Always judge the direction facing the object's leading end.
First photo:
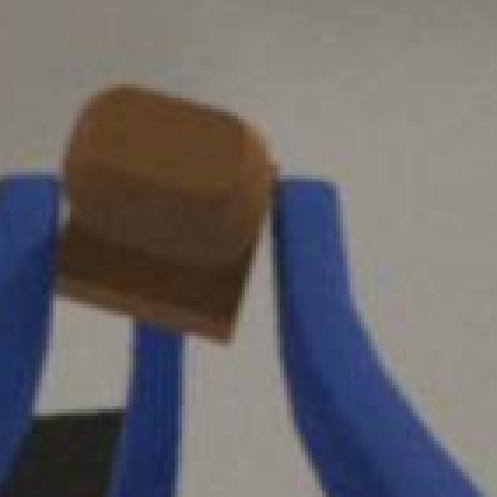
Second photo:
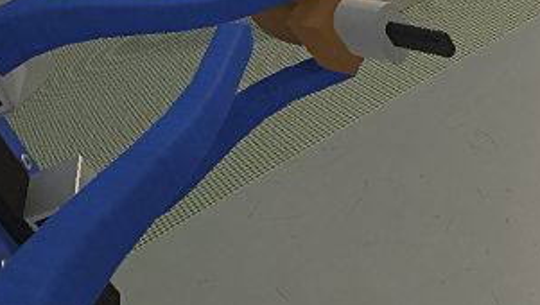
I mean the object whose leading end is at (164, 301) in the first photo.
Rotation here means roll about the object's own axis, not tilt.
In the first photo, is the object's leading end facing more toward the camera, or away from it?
Away
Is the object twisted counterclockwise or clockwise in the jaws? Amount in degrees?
Counterclockwise, 15°
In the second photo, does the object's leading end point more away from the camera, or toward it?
Toward
